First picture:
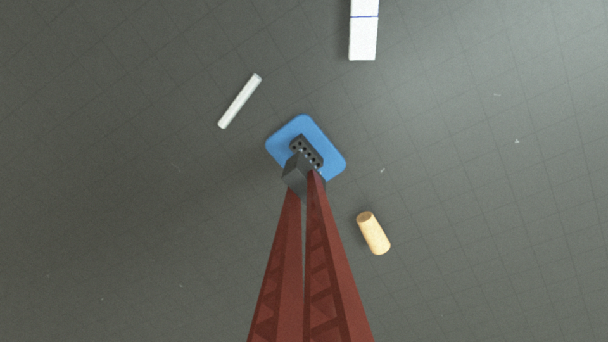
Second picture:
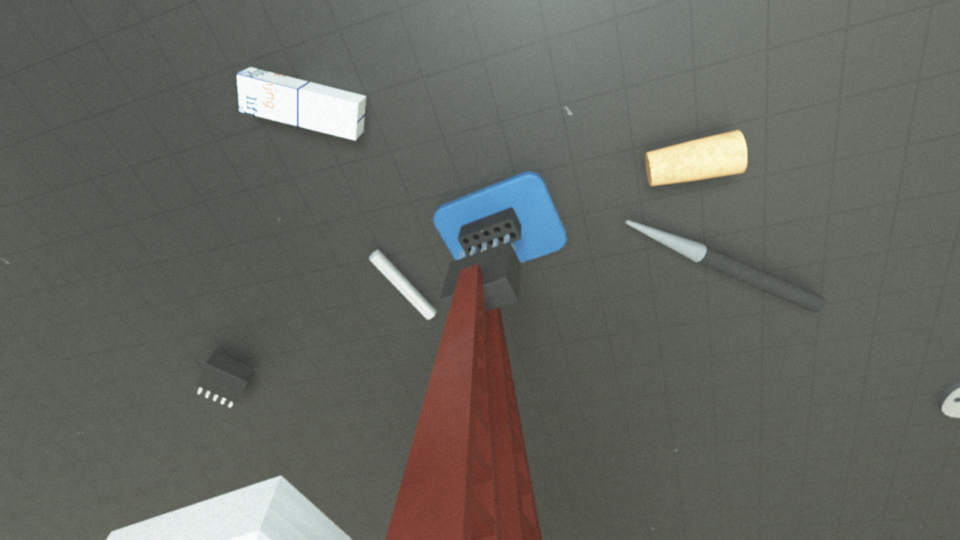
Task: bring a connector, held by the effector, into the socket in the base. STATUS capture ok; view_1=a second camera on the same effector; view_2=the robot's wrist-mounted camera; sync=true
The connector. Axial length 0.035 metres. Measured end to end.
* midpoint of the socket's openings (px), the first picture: (306, 156)
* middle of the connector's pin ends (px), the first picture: (307, 163)
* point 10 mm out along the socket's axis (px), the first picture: (305, 162)
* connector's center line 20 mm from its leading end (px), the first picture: (305, 177)
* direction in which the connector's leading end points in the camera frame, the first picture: [0.07, -0.45, 0.89]
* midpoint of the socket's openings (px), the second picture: (488, 238)
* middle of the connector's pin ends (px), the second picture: (487, 249)
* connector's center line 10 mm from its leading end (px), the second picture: (485, 262)
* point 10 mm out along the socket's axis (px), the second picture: (486, 250)
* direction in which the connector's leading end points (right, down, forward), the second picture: [0.10, -0.57, 0.82]
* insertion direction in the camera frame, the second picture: [0.10, -0.57, 0.82]
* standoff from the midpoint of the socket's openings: 11 mm
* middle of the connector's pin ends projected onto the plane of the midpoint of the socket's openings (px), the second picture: (489, 235)
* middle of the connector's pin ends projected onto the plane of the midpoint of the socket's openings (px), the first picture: (308, 156)
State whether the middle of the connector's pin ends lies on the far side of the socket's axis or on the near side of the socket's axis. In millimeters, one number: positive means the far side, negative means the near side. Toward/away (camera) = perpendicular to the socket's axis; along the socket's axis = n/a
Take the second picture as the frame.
-2
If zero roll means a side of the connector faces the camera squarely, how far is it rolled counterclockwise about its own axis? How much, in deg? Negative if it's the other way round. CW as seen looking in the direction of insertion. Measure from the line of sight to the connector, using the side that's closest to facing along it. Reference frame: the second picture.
33.2
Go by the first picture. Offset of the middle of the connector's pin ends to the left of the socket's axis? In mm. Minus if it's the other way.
-1
